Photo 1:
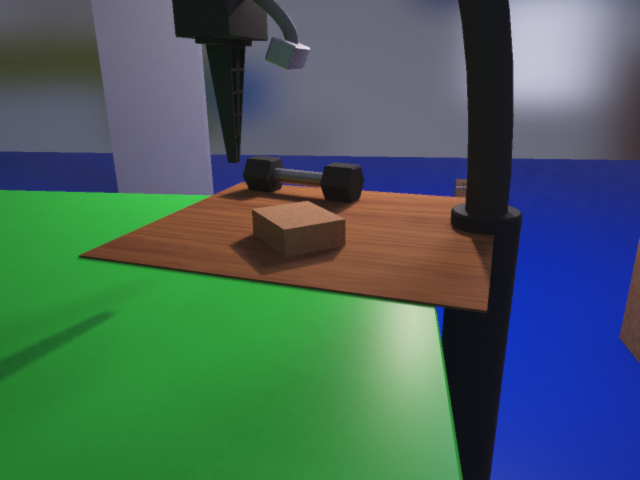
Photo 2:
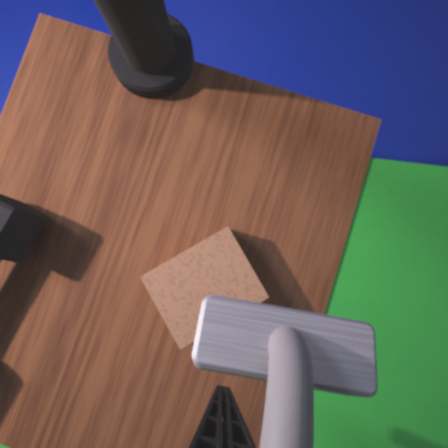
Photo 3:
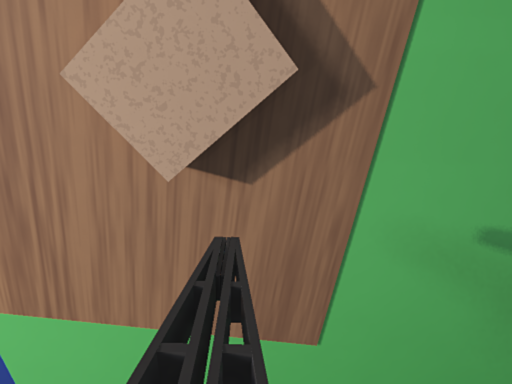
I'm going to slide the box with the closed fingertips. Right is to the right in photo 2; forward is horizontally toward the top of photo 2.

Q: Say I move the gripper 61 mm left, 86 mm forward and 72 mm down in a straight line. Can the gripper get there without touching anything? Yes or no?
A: No
